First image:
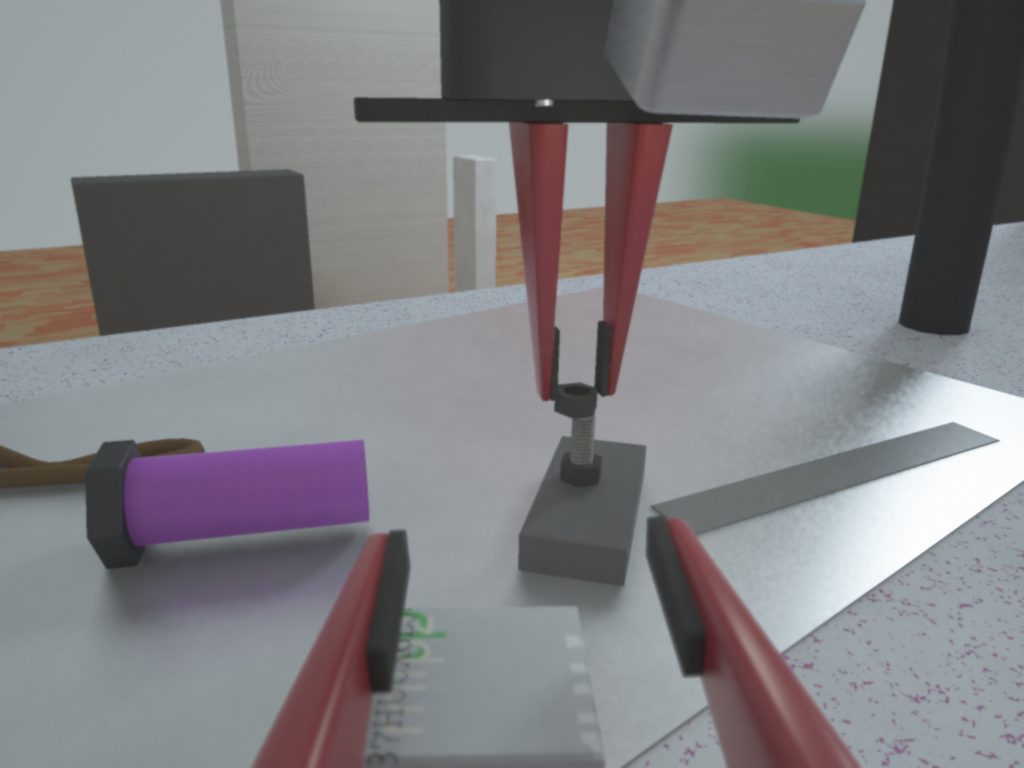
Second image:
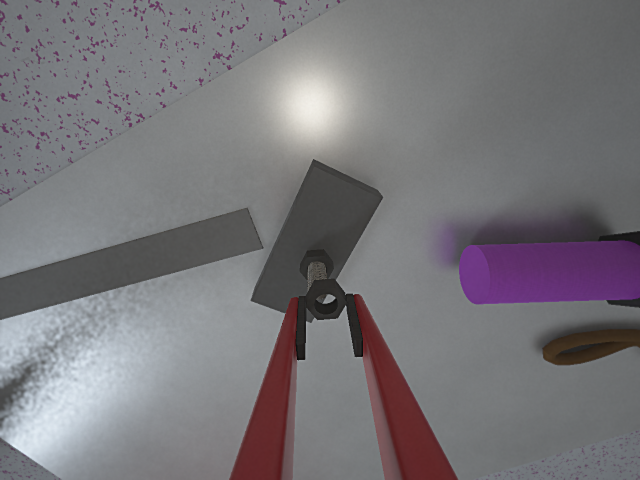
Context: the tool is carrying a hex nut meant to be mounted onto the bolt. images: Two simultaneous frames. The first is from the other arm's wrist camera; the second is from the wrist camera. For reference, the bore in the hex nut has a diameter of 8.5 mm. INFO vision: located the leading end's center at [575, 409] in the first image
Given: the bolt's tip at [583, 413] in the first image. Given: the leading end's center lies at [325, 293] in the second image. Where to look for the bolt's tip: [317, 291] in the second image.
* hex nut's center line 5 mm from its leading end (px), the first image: [576, 395]
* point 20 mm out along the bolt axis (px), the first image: [586, 355]
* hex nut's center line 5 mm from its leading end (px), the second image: [326, 301]
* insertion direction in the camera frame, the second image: [-0.03, -0.40, 0.91]
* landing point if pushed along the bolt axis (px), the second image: [325, 291]
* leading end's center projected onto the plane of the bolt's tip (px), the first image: [575, 414]

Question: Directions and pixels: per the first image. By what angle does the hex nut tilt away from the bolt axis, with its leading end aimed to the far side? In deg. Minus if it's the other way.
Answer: +1

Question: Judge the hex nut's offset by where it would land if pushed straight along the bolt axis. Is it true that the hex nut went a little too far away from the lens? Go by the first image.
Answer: No

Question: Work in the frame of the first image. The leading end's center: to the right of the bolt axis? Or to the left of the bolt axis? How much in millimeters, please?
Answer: left, 2.7 mm

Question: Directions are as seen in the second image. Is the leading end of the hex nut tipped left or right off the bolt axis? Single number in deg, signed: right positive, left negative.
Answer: 0

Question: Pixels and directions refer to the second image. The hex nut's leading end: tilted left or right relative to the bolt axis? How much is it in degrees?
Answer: 0°
